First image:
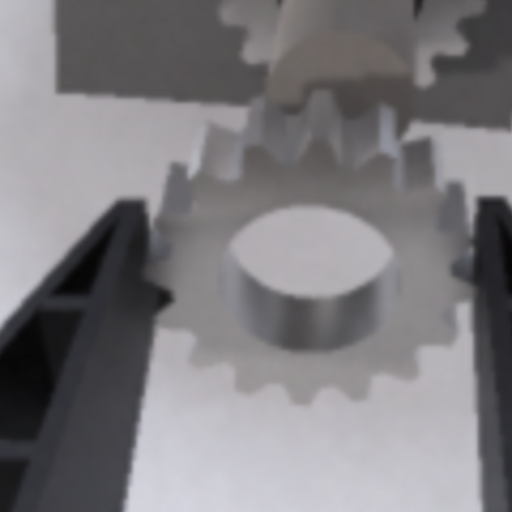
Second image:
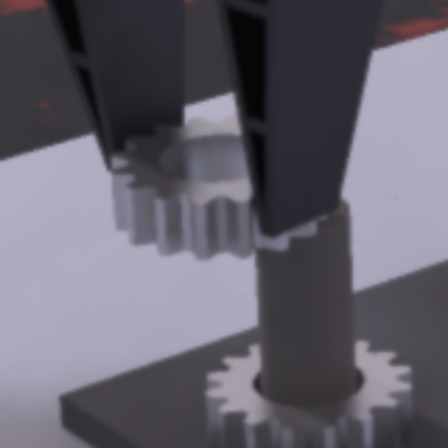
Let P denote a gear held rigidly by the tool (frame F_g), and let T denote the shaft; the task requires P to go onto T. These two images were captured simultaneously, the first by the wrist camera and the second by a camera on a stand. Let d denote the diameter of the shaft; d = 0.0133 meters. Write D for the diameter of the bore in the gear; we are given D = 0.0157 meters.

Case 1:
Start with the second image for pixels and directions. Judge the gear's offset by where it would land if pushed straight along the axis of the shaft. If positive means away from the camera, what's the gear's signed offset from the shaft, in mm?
-5.7 mm
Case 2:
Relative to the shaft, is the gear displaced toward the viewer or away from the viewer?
Toward the viewer
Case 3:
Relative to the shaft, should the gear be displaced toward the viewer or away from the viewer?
Away from the viewer
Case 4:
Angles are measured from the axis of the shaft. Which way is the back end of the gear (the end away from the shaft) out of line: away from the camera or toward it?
Toward it
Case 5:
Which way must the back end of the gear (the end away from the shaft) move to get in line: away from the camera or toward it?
Away from the camera
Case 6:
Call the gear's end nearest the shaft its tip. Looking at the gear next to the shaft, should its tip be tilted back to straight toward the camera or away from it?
Its tip should be tilted back toward the camera.
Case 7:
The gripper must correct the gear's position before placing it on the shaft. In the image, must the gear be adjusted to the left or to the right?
To the right
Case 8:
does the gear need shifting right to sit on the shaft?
yes
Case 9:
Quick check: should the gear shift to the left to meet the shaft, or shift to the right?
It should shift to the right.
